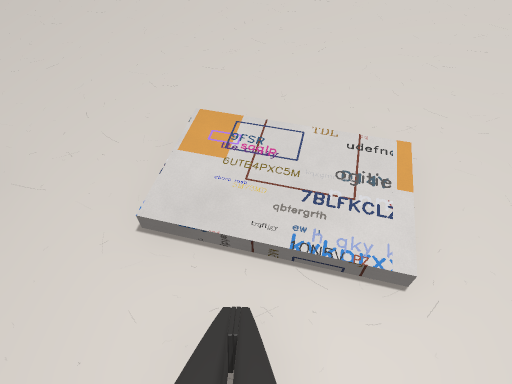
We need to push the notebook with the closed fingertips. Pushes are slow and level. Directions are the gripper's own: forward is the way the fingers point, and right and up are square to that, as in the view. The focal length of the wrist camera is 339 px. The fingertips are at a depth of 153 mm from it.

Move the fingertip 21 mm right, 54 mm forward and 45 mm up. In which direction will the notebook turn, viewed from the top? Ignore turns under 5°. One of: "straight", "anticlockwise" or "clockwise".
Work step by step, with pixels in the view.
The push goes from [236, 323] to [277, 199].
In the view, it goes mostly up.
The center of mass is at [284, 182].
The push's line passes through the center of mass.
Pushing up, through the center of mass, slides it with almost no turn.
Answer: straight

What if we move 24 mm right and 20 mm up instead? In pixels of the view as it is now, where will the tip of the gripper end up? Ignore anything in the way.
[290, 283]
